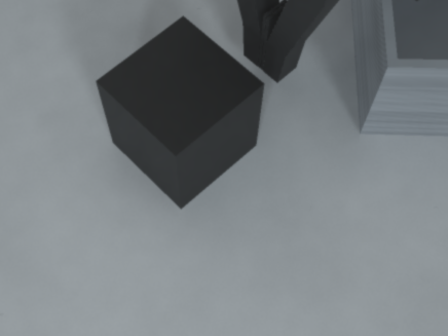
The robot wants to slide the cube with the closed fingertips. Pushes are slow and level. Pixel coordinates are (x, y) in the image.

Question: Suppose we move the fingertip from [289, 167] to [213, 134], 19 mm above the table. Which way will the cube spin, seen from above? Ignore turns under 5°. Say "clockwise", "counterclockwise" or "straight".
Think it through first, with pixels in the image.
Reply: In the image, it goes mostly left.
The center of mass is at [182, 115]. Projected to the push's height, it's at [182, 121].
The push's line passes through the center of mass.
Pushing left, through the center of mass, slides it with almost no turn.
Answer: straight
